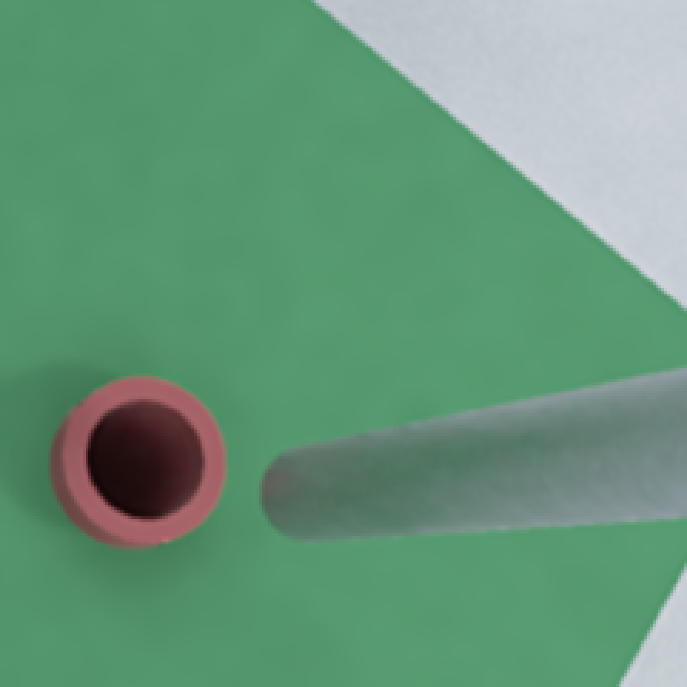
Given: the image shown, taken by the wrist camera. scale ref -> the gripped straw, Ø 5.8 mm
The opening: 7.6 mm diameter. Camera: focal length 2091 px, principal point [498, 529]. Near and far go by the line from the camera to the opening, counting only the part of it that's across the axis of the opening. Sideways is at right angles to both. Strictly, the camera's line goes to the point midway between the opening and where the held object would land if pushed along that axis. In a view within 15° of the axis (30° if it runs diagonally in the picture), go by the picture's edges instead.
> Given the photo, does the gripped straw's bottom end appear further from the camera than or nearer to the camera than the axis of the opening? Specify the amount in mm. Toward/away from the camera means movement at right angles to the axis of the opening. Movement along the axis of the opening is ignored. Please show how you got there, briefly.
Tip at [307, 493], opening at [145, 459]
Gap along the axis ≈ 10.0 mm
Pushed straight in, it lands at [253, 514]
Its miss has a component of 74.1 px further from the camera
Scale that way ≈ 15.17 px/mm
Offset = 74.1 / 15.17 = 4.9 mm
Final answer: Further, 4.9 mm

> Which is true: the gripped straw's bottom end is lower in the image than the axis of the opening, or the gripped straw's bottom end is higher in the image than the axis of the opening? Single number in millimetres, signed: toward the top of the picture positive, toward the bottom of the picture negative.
-5.9

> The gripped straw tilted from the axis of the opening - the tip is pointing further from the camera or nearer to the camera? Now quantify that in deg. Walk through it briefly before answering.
Tip at [307, 493]
30 mm back along its center line: [515, 466]
If it were straight, that would be at [528, 408]
The difference has a component of 34.7 px nearer to the camera
At about 19.24 px/mm, that's 34.7 / 19.24 = 1.8 mm
Its tail end leans asin(1.8 / 30) = 3° that way, so its tip points further from the camera
Final answer: Further, 3°
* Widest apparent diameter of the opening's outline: 123 px
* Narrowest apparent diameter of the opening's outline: 116 px
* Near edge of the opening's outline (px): [91, 483]
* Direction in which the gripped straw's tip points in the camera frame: [-0.40, 0.03, 0.91]
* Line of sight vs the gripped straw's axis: 19°
